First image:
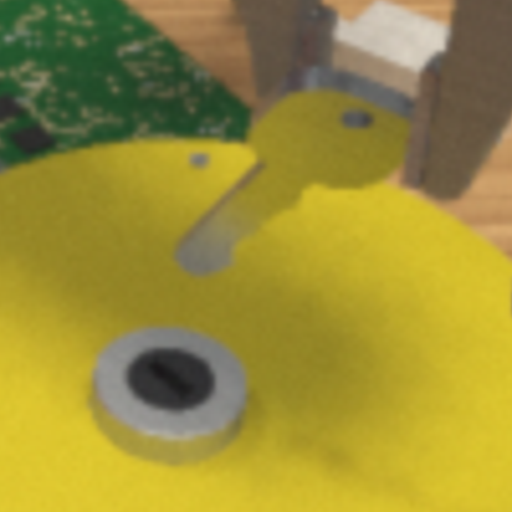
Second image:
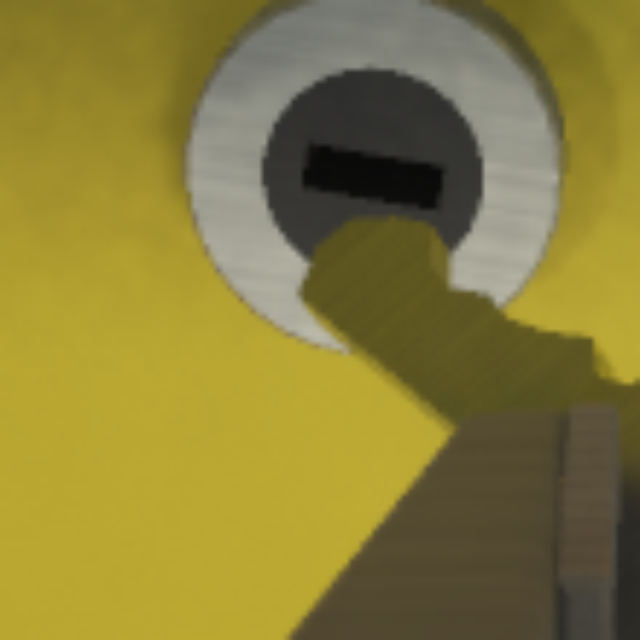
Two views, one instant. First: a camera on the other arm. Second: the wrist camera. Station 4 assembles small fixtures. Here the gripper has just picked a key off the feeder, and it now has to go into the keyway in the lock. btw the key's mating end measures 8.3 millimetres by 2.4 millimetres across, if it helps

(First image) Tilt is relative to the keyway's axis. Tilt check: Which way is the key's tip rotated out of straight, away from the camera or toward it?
The tip is rotated 19.9° away from the camera.
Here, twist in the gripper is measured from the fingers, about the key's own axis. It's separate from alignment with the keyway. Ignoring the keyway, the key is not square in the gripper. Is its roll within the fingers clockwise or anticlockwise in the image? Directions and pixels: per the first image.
Anticlockwise
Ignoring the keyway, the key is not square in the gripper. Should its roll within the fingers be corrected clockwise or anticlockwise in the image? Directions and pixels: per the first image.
Clockwise
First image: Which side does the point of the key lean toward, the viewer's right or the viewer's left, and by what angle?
The viewer's left, 21.5°
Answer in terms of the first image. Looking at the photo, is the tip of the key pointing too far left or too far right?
It's pointing too far left.
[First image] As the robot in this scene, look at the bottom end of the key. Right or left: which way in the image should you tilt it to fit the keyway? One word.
right
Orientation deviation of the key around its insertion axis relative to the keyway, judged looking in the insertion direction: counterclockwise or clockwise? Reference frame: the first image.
counterclockwise
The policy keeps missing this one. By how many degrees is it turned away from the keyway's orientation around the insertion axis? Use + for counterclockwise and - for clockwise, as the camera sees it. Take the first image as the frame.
42.5°
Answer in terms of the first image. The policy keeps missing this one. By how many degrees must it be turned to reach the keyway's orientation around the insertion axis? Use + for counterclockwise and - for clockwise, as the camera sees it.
-42.5°
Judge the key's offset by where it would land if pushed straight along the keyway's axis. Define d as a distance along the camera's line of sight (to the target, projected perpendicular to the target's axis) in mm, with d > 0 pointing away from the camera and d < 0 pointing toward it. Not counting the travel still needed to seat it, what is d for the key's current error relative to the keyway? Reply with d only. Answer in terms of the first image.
1
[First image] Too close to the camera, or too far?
Too far.
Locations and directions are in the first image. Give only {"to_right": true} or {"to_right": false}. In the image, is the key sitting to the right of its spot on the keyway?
{"to_right": true}
